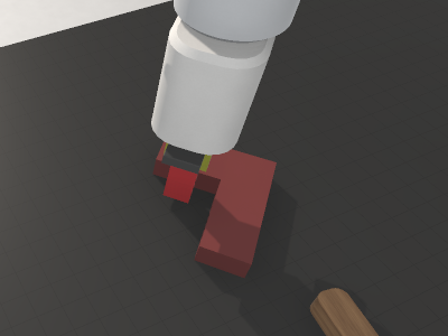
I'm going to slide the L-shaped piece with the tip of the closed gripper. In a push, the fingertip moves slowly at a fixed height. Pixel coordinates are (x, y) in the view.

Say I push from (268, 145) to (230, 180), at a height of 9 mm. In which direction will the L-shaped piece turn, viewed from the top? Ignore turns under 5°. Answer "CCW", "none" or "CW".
none
